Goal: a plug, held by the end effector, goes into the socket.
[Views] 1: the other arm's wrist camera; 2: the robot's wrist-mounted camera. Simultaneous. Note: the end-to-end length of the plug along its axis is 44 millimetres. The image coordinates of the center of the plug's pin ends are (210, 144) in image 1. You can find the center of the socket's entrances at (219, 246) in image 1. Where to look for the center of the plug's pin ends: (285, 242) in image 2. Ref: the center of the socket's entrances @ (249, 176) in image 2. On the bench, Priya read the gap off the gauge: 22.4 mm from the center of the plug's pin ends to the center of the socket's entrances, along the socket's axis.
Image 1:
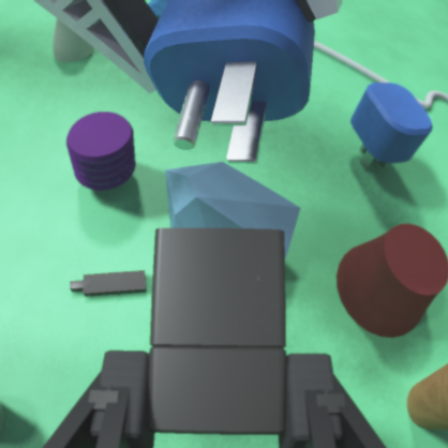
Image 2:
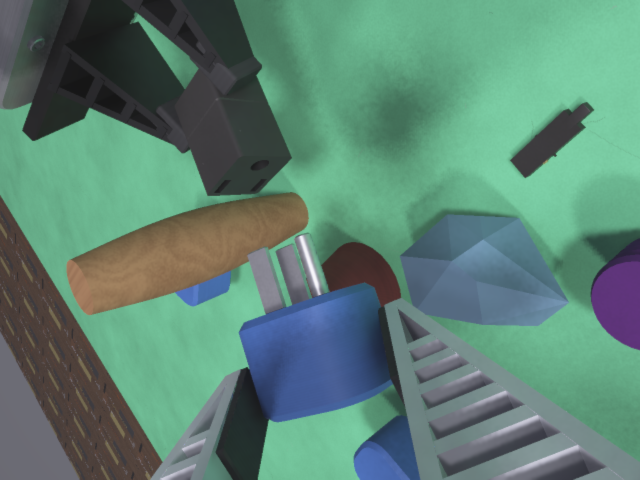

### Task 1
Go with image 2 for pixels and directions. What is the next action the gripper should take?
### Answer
Swing the plug's rear end 4° right and 9° towards the camera, pivoting on its leading end. Twist it 14° counterclockwise, as seen from its rear end. Move the plug 2.4 mm left and 0.6 mm away from the camera. Then guide it straight in.
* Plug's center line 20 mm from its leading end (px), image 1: (227, 76)
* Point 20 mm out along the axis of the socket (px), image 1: (220, 151)
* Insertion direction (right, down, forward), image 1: [-0.02, 0.99, -0.15]
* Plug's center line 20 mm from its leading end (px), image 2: (307, 312)
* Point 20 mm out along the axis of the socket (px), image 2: (274, 238)
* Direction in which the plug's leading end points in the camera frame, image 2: [-0.31, -0.94, 0.13]
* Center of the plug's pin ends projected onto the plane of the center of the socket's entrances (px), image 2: (257, 172)
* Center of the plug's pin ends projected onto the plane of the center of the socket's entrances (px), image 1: (208, 249)
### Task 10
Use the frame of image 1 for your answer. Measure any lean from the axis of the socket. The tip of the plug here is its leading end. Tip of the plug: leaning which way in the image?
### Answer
Left
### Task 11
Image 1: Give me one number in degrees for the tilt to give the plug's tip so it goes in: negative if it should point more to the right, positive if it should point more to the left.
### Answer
-9°
